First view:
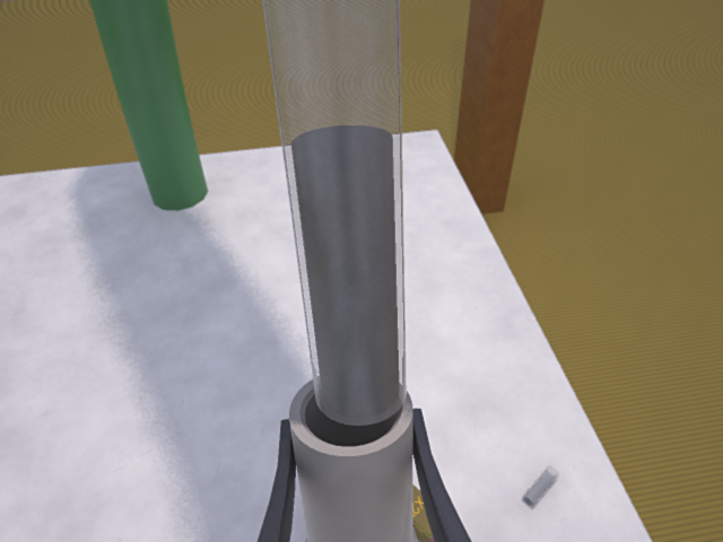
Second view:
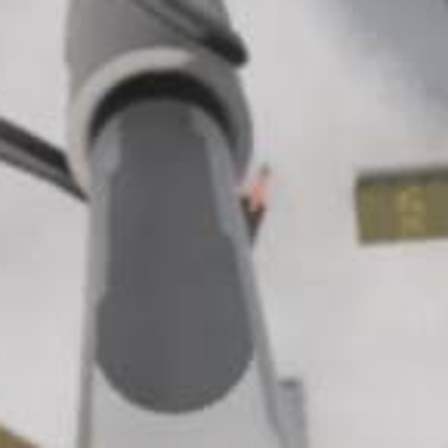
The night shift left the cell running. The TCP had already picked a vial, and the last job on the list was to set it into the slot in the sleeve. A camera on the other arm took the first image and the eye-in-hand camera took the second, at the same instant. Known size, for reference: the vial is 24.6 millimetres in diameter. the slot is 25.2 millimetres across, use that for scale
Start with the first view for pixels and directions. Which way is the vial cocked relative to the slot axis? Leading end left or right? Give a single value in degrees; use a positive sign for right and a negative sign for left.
0.6
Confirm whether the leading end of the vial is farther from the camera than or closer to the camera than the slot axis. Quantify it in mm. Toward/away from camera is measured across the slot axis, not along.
Farther, 2.0 mm
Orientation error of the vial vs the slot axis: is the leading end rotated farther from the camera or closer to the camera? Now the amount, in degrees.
Farther, 1.2°
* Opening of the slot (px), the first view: (350, 407)
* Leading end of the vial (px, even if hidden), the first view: (361, 394)
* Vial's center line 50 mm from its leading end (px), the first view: (348, 227)
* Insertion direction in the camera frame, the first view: [0.05, 0.87, 0.49]
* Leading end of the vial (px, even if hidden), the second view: (160, 164)
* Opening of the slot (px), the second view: (160, 139)
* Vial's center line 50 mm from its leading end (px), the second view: (170, 280)
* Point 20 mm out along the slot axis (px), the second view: (165, 181)
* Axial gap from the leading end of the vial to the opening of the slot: 2.8 mm
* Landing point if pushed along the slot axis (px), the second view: (160, 158)
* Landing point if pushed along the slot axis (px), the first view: (361, 401)
